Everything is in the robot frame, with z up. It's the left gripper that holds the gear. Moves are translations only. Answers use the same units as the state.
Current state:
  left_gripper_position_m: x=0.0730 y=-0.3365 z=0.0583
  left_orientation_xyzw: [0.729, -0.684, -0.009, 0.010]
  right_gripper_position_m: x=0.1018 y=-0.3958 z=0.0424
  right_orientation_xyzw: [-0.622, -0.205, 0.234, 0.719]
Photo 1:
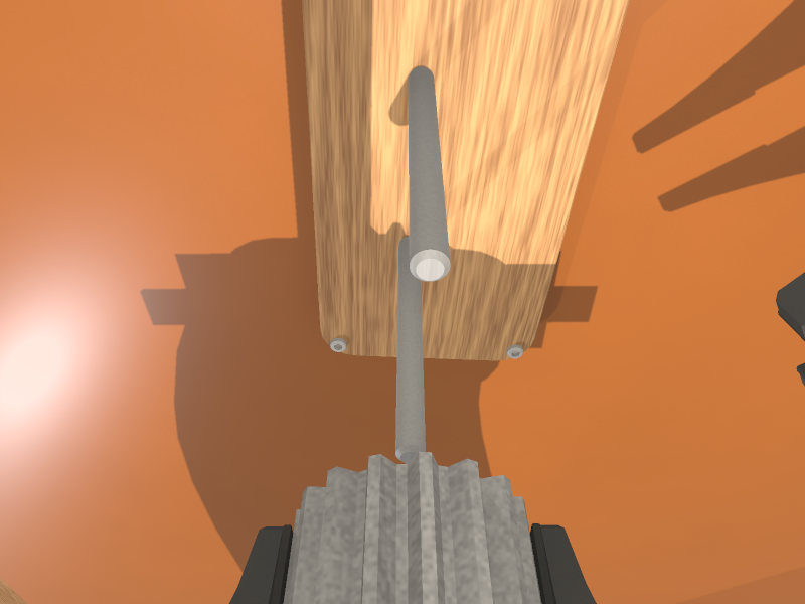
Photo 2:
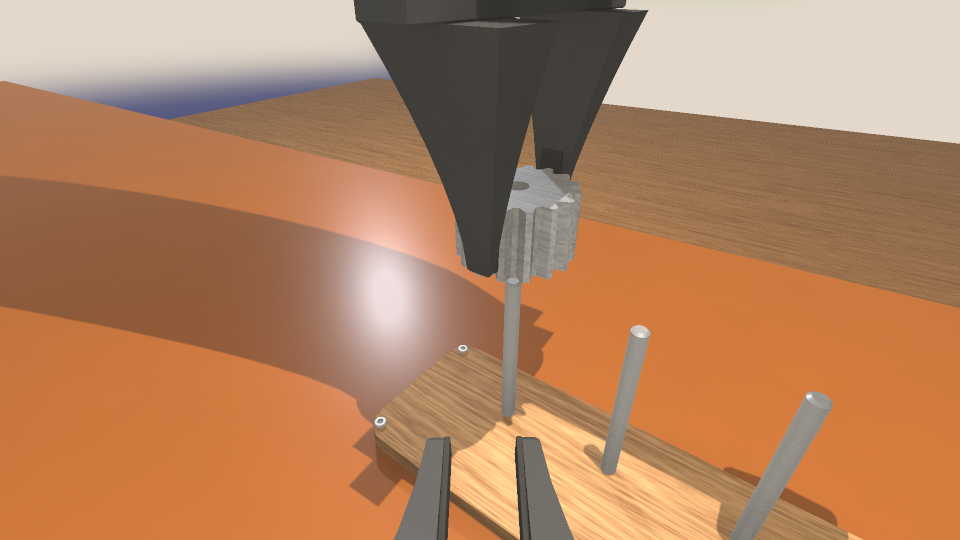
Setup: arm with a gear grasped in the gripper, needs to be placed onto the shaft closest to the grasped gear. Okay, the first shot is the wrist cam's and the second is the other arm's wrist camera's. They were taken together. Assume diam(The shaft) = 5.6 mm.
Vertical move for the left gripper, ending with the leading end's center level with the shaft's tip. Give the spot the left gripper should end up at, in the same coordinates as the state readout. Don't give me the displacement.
x=0.0730 y=-0.3365 z=0.0464
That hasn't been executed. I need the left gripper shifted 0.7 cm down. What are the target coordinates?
x=0.0730 y=-0.3365 z=0.0513
